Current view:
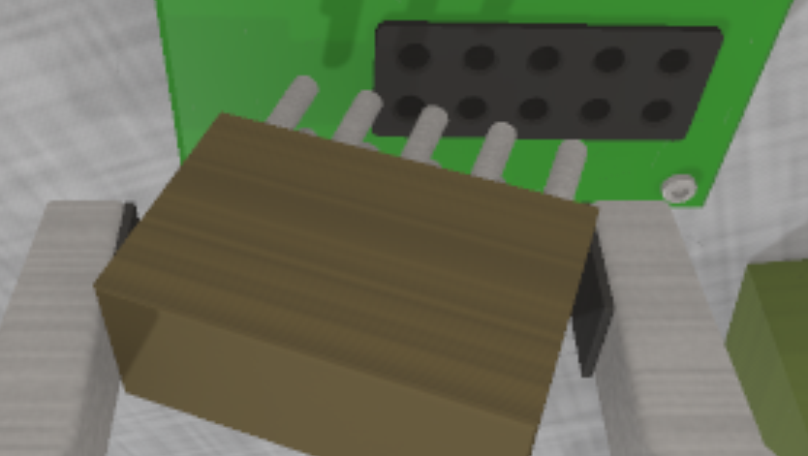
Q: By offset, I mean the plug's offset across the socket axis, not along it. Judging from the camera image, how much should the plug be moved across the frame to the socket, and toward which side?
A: 14 mm toward the right
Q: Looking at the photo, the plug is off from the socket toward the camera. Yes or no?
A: Yes
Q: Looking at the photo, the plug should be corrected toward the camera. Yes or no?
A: No
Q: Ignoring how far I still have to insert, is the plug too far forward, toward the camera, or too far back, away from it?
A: It's too far forward.
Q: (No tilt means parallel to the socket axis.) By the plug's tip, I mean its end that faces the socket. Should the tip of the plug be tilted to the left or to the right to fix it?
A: The tip should be tilted to the left.
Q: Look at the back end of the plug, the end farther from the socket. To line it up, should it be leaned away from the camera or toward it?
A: Away
